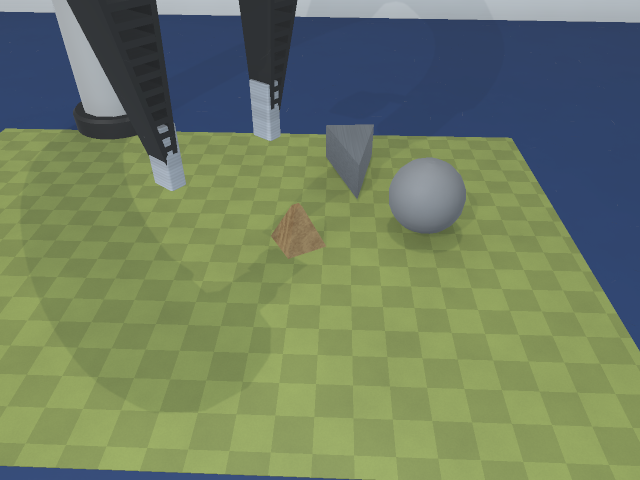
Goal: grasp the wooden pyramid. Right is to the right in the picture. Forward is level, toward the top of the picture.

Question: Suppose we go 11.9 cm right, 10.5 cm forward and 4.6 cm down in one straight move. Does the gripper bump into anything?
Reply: No.
